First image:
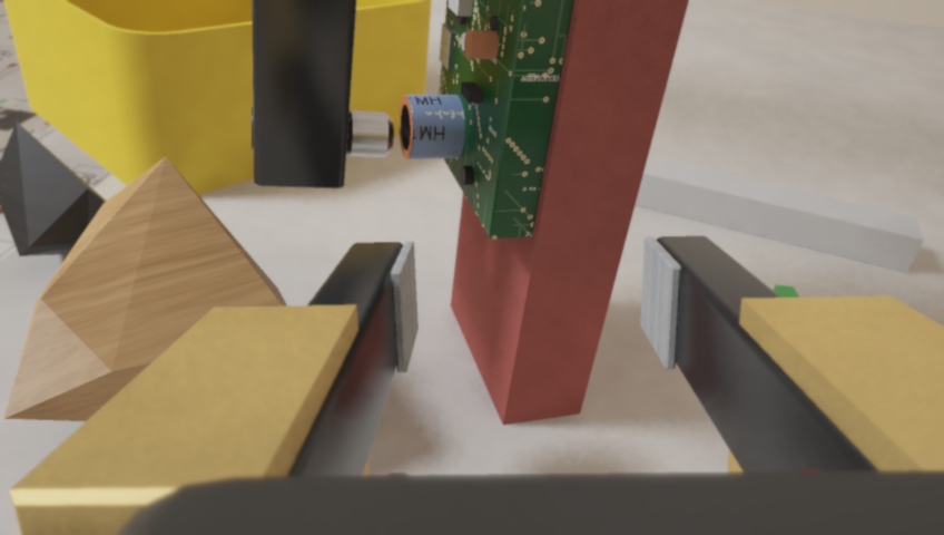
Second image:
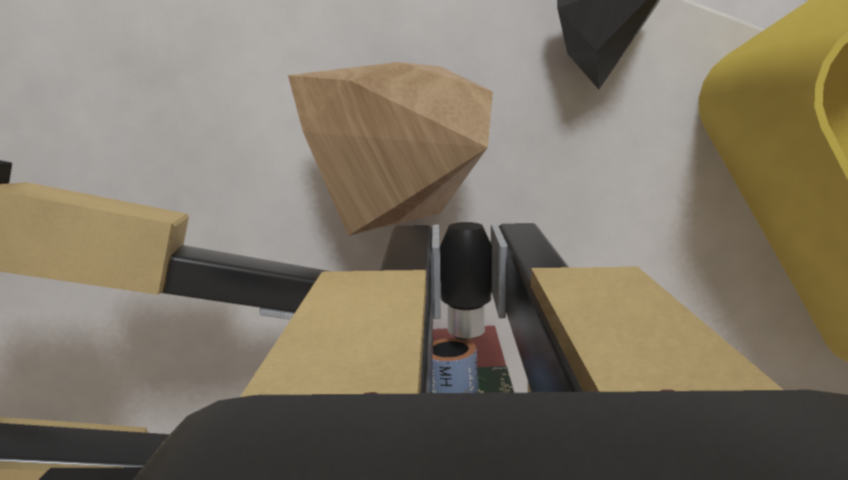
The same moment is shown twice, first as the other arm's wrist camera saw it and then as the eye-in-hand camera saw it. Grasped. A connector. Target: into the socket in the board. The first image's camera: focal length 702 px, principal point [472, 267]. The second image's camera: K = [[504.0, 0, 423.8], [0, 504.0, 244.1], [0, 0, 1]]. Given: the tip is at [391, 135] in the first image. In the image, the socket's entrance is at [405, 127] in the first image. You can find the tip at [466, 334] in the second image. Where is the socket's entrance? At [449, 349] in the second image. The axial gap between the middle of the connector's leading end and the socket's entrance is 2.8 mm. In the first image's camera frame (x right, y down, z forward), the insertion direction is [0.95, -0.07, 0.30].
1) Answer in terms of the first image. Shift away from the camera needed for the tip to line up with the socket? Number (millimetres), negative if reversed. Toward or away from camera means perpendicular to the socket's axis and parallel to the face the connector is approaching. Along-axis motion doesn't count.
-7.6
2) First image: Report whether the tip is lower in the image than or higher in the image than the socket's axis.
Lower
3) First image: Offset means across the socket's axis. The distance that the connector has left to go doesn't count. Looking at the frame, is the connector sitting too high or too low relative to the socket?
Too low
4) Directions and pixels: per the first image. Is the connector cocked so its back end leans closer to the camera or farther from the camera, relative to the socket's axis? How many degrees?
Farther, 1.5°
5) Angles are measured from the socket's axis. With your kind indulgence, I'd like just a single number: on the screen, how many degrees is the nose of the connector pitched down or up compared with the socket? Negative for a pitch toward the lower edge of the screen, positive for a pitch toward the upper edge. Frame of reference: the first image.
-3.9°
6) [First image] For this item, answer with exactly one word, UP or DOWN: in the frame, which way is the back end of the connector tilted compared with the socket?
UP
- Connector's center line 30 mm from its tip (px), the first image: [286, 130]
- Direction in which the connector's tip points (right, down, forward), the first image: [0.96, 0.00, 0.28]
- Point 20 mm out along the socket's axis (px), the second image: [445, 294]
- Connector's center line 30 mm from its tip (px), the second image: [465, 253]
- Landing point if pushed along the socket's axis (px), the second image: [466, 341]
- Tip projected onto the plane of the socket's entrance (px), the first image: [400, 135]
